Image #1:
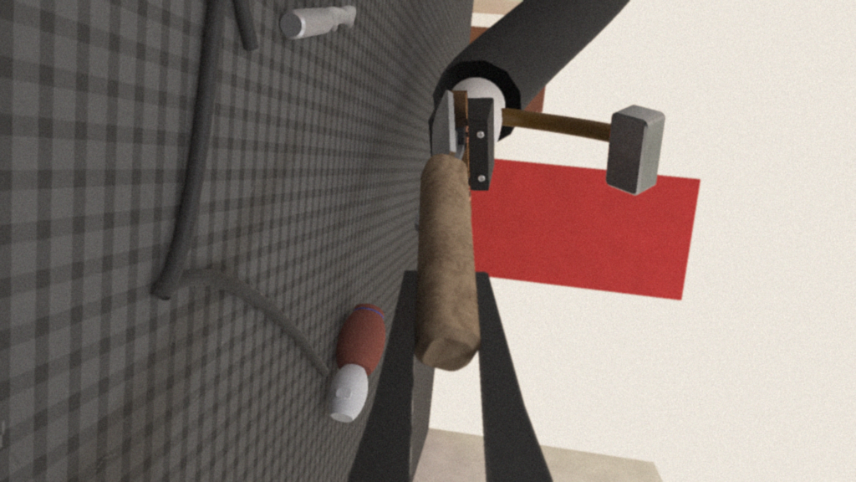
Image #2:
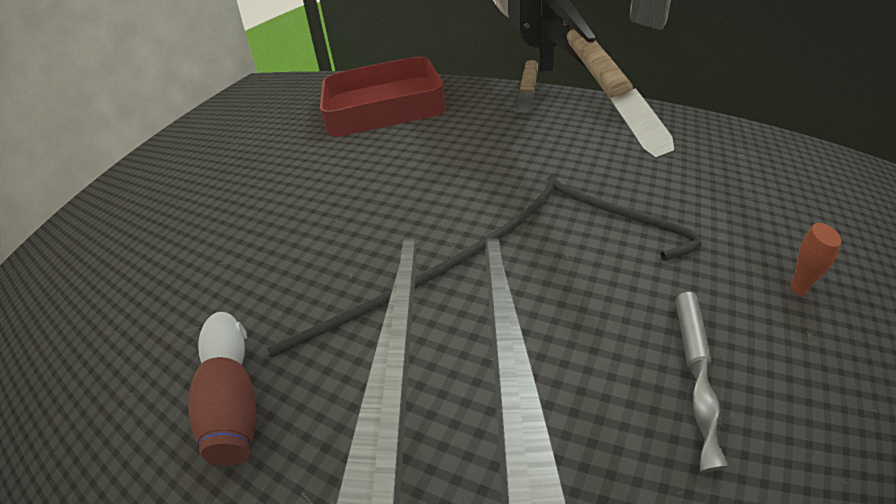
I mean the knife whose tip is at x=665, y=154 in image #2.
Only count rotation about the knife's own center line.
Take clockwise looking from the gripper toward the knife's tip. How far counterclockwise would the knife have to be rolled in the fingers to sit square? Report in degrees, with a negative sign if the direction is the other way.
20

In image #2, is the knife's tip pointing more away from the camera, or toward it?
Toward
